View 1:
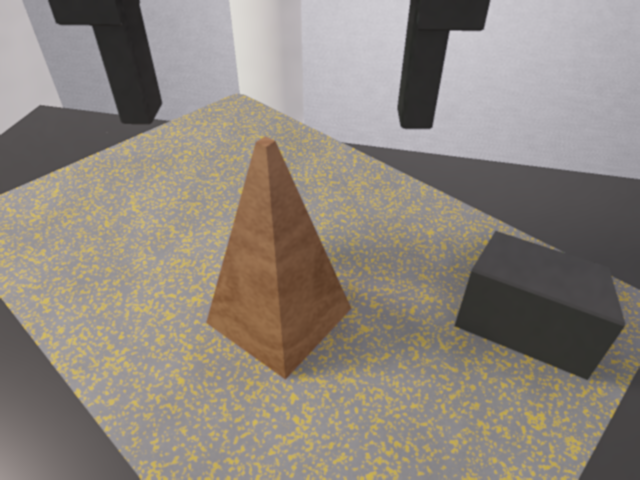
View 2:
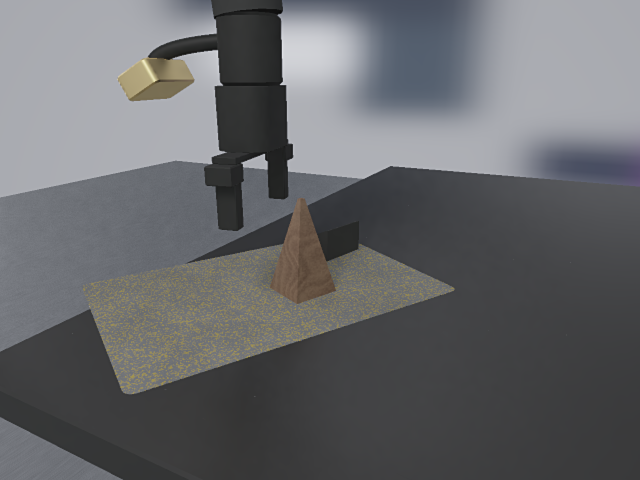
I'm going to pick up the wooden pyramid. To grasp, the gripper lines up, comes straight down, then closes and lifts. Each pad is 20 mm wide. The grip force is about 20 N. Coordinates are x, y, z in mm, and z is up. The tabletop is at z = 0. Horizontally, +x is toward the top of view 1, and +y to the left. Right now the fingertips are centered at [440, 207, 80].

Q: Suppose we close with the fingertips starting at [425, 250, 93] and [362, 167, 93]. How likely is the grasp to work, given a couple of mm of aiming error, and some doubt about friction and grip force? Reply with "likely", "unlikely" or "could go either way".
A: could go either way
